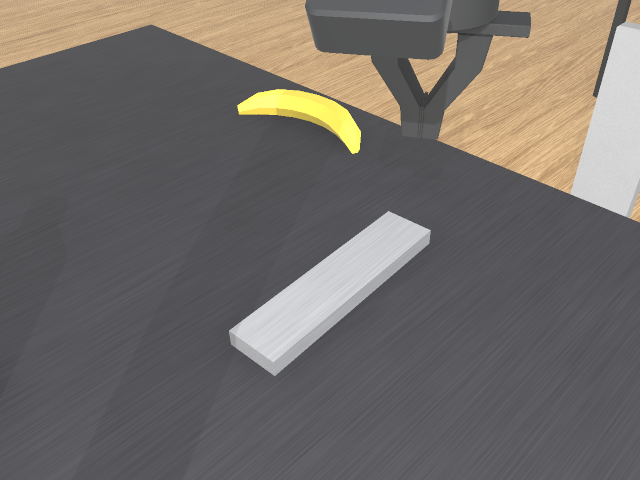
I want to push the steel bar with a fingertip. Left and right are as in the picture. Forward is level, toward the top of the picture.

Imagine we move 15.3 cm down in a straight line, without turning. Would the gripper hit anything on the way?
Yes
